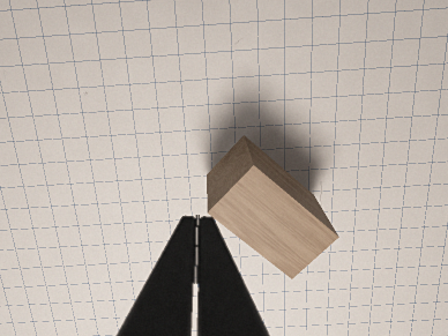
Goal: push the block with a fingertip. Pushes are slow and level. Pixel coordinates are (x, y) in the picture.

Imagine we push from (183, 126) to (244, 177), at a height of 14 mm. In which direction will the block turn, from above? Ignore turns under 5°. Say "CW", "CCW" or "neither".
neither
